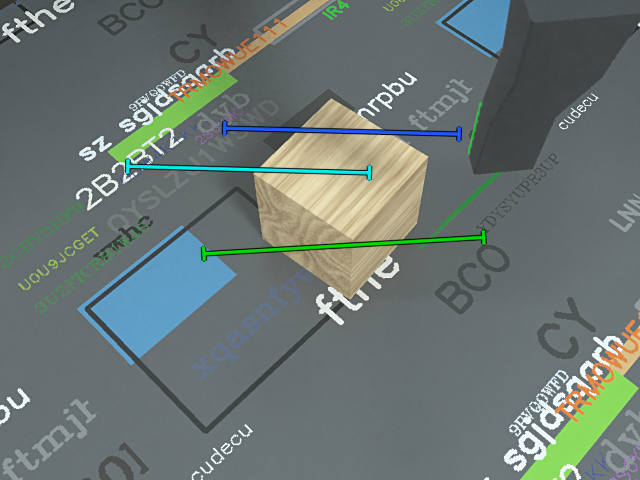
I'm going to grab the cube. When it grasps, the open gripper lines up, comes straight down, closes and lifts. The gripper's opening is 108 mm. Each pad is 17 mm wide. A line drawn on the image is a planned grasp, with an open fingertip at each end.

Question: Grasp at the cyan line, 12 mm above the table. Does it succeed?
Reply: No
